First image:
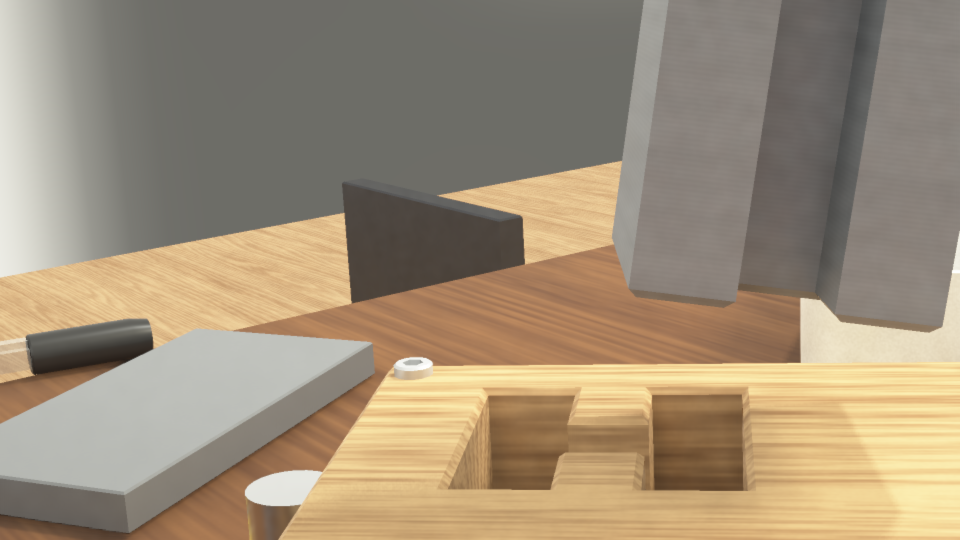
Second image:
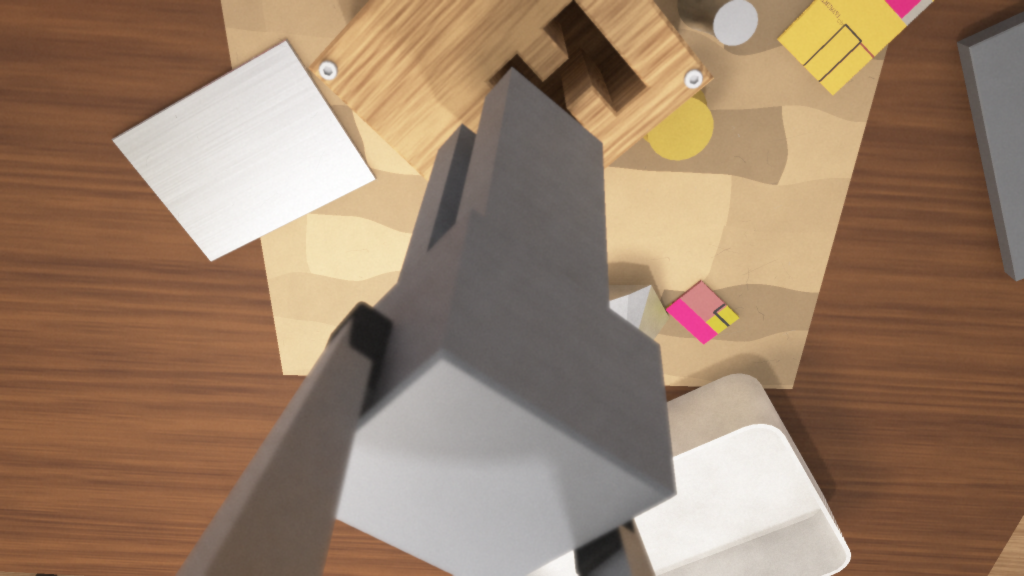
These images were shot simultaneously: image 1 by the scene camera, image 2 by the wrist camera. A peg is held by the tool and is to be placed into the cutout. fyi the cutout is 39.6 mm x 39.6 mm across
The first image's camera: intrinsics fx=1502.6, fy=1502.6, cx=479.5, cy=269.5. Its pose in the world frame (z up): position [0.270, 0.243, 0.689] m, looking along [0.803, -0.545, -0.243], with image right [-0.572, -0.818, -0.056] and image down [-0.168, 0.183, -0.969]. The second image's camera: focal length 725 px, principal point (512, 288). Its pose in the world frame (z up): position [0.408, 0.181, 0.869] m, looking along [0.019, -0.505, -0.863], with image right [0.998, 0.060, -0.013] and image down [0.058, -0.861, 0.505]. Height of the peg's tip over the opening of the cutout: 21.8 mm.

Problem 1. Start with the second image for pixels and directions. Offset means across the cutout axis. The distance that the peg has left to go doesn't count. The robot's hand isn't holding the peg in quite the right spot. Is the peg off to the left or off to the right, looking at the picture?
It's off to the left.

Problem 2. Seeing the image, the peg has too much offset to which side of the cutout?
The left

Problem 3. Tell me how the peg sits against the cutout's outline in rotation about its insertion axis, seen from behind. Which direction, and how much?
Counterclockwise, 6 degrees

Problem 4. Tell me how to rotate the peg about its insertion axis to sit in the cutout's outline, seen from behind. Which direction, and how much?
Clockwise, 6 degrees

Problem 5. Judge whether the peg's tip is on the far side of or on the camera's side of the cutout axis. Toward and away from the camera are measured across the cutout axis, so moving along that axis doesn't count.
far side

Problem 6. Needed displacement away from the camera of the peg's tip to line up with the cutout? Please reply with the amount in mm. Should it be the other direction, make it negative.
-13

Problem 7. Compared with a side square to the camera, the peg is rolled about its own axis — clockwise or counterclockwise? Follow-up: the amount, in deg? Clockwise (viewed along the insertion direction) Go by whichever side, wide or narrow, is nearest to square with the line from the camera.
clockwise, 33°

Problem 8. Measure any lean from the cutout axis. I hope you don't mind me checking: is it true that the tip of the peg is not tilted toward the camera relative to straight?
No

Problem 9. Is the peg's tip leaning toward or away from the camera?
It's leaning toward the camera.
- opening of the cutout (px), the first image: (604, 433)
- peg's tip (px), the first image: (760, 286)
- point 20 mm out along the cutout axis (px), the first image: (599, 299)
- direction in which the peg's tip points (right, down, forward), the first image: [-0.12, 0.98, 0.19]
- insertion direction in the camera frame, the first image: [0.06, 0.97, 0.24]
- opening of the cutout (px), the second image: (567, 84)
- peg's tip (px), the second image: (519, 144)
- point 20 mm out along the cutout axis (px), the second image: (571, 100)
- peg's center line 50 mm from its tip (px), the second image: (507, 231)
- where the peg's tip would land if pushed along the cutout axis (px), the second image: (519, 124)
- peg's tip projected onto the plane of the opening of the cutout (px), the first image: (761, 436)

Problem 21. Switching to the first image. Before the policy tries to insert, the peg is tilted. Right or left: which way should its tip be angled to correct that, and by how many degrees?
Right, 9 degrees

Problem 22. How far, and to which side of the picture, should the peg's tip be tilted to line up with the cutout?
9° to the right

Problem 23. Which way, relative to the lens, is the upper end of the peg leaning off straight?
Away from the lens
